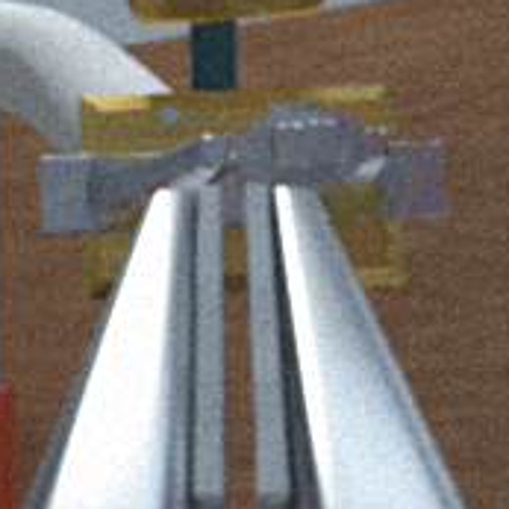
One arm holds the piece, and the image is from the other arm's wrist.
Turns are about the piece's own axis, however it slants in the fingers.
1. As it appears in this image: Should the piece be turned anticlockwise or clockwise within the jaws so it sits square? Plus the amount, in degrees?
Clockwise, 3 degrees
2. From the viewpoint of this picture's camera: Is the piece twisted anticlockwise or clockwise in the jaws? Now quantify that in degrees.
Anticlockwise, 3 degrees
